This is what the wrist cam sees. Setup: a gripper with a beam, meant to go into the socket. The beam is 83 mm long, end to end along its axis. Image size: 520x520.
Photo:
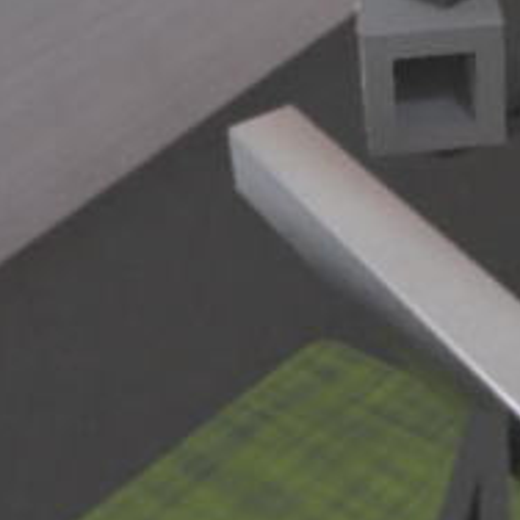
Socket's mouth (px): [435, 91]
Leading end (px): [265, 148]
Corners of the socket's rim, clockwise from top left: [392, 59], [476, 51], [477, 122], [396, 130]
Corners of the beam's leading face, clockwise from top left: [227, 128], [293, 104], [302, 166], [237, 192]
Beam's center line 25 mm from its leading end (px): [346, 224]
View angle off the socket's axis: 33.6 degrees
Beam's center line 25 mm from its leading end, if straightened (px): [263, 267]
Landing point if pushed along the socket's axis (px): [266, 136]

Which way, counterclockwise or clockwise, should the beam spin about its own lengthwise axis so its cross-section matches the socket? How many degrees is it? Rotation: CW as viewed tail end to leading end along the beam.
2.3 degrees clockwise

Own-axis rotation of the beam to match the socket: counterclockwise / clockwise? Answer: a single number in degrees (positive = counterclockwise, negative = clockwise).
-2.3

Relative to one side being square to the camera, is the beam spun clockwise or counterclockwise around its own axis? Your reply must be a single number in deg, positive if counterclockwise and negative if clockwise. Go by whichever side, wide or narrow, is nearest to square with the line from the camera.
-32.0

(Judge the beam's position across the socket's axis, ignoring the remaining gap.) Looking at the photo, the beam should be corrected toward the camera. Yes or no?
Yes

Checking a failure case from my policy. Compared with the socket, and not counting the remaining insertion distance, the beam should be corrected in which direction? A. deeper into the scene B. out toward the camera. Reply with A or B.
B

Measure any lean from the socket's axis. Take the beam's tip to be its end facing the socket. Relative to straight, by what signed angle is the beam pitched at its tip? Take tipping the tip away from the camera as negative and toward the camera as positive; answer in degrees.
-7.4°

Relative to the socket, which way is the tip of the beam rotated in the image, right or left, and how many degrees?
Left, 25.3 degrees

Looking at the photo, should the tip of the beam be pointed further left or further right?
It should be pointed further right.
